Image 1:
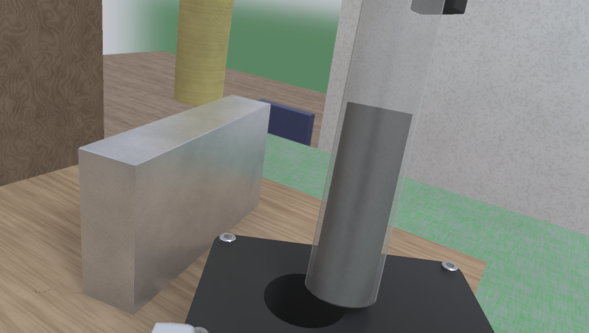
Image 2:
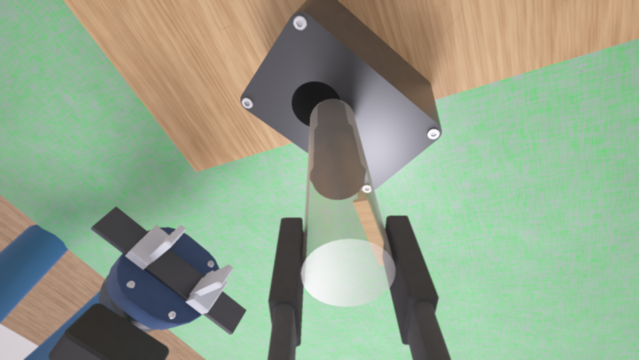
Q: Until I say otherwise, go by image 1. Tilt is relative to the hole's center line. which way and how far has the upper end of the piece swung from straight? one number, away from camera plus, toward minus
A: +13°

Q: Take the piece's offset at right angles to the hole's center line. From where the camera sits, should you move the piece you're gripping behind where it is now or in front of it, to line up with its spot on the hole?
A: In front

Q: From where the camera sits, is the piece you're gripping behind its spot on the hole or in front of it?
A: Behind

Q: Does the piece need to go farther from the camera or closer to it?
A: Closer to the camera, by 3 mm.

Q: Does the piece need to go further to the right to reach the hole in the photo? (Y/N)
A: N

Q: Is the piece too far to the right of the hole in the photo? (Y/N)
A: Y

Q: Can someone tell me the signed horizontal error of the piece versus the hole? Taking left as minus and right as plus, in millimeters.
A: +12 mm
